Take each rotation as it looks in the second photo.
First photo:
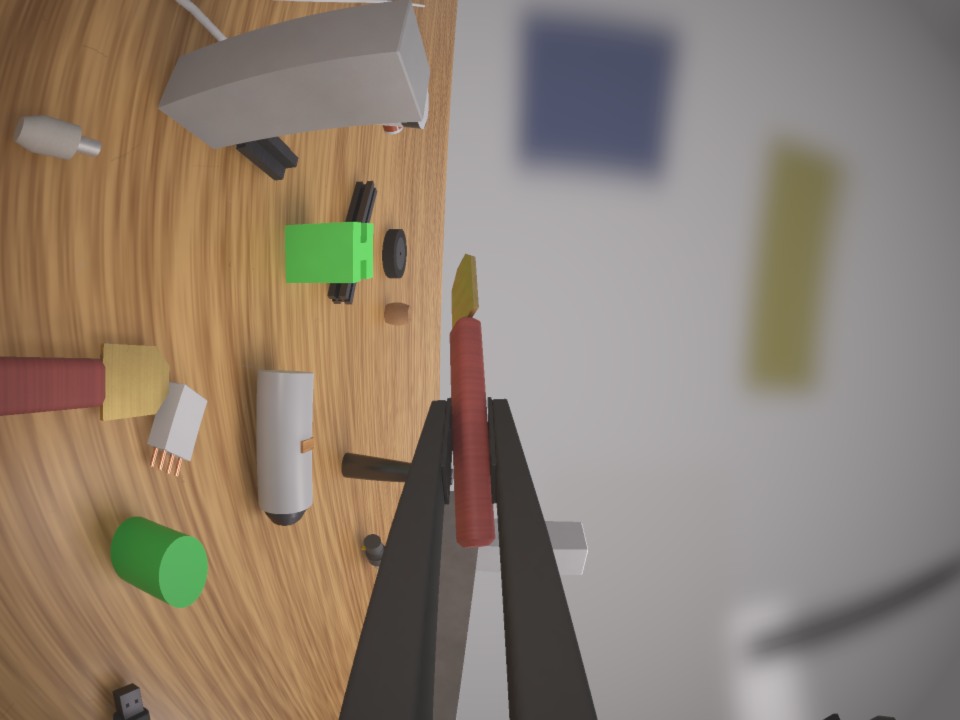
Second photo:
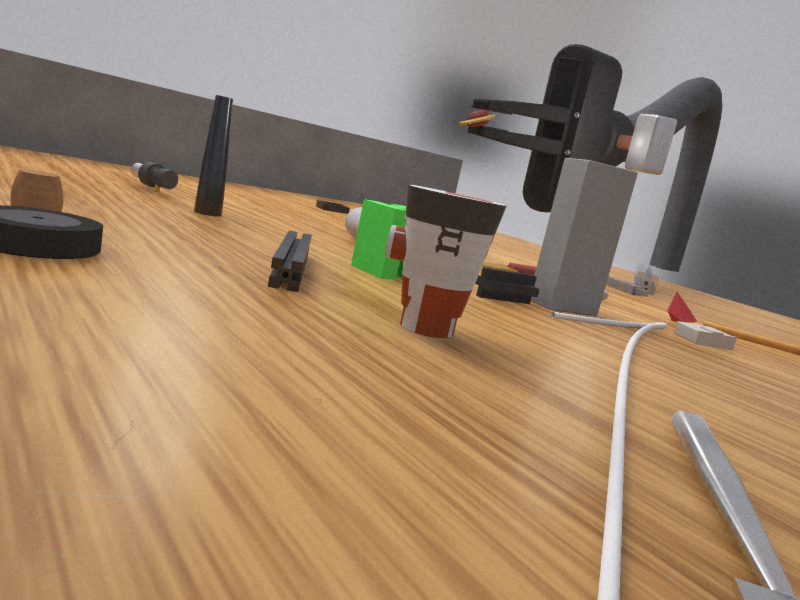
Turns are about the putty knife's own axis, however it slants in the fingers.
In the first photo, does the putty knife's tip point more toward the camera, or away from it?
away
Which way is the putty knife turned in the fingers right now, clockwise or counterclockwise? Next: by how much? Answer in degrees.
counterclockwise, 22°
